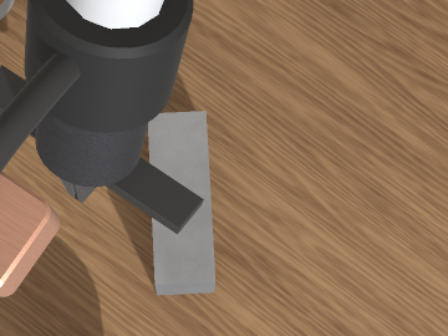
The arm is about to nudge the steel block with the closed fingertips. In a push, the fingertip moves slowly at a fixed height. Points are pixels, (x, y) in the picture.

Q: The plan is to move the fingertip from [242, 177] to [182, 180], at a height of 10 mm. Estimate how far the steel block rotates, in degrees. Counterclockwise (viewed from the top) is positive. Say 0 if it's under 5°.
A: 23
